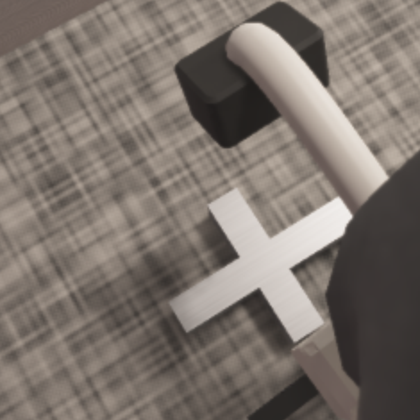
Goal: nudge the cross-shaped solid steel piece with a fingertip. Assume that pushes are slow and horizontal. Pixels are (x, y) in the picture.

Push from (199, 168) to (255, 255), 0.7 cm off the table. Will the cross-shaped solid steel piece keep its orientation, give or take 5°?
Yes

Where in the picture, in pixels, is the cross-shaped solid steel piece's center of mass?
(263, 266)

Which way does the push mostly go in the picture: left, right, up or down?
down
